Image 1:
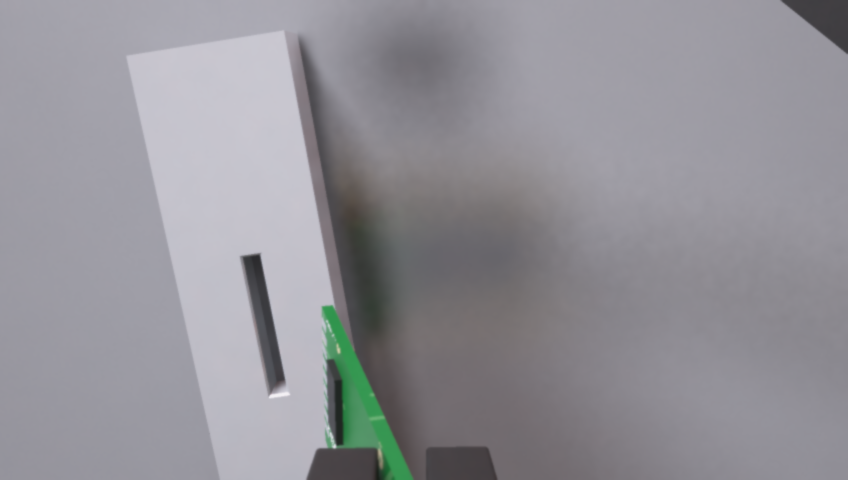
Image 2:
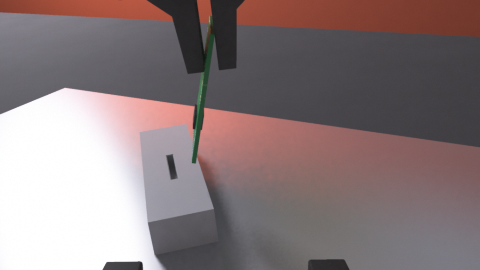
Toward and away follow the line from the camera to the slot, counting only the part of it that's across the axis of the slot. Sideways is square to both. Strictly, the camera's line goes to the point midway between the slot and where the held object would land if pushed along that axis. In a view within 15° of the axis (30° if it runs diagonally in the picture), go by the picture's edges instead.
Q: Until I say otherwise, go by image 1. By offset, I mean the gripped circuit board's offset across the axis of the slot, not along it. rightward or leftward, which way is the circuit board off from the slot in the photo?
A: rightward
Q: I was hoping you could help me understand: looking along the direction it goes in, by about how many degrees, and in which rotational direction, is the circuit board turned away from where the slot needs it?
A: 9° clockwise
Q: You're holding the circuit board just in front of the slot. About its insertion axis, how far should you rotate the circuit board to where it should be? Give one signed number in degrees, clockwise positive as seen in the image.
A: -9°
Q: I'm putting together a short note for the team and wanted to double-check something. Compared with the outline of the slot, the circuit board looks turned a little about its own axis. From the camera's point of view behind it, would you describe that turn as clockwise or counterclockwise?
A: Clockwise
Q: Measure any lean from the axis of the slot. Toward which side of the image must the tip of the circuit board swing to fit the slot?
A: Right
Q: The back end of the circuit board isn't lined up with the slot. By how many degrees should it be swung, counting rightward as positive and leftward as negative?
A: -16°
